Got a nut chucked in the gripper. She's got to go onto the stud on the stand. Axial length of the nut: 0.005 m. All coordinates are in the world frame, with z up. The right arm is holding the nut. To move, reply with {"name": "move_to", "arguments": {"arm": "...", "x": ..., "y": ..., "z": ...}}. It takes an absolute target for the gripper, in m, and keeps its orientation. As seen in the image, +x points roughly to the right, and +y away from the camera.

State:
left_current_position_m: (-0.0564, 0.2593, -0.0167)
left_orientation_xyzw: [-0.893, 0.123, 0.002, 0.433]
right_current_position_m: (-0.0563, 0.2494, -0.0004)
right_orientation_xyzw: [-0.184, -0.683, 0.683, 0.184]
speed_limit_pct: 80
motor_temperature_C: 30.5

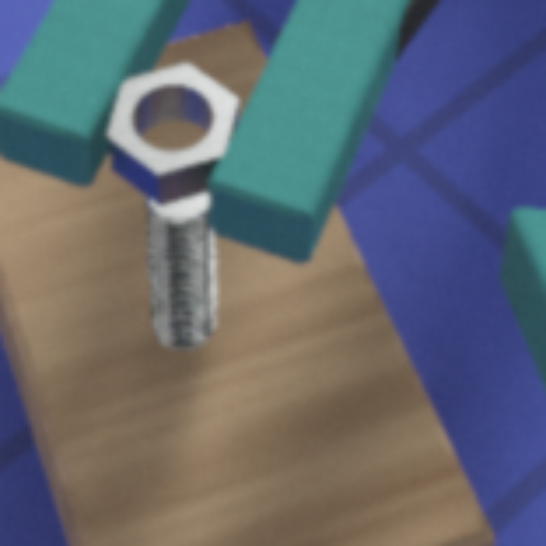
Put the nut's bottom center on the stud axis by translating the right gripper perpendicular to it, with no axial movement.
{"name": "move_to", "arguments": {"arm": "right", "x": -0.0560, "y": 0.2498, "z": -0.0004}}

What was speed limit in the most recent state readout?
80%
